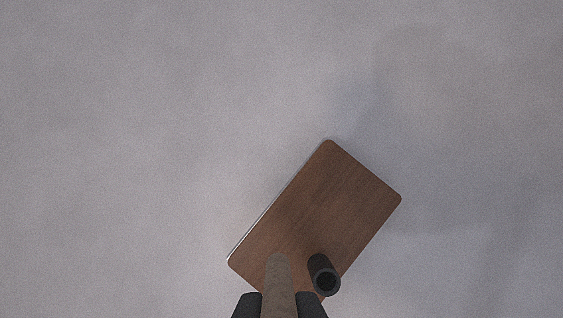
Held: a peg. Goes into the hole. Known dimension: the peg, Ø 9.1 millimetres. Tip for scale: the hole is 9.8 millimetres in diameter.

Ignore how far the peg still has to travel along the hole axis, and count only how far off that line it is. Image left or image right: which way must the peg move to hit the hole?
Image right
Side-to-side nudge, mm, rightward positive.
18.2 mm
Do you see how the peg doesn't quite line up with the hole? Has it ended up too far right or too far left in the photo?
It's ended up too far left.
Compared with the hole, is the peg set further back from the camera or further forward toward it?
Further forward
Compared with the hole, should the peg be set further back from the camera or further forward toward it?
Further back
